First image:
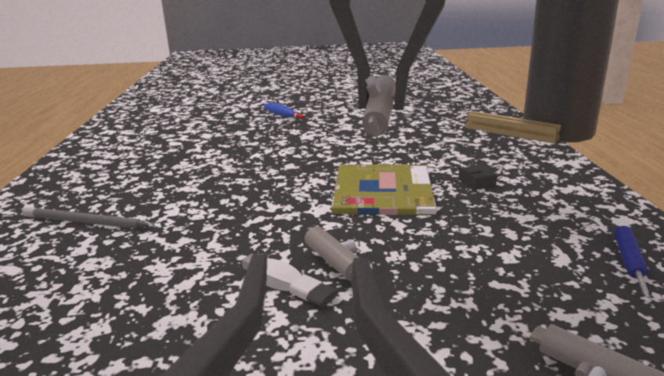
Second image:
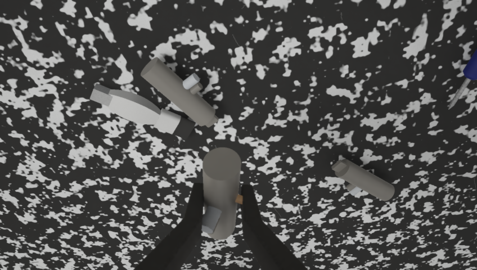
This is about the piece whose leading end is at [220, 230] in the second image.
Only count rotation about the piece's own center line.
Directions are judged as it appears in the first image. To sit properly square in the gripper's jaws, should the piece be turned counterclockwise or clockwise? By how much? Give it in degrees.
21 degrees clockwise

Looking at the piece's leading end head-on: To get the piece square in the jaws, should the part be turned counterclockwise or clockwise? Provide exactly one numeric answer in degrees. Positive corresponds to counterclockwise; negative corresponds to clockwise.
-21
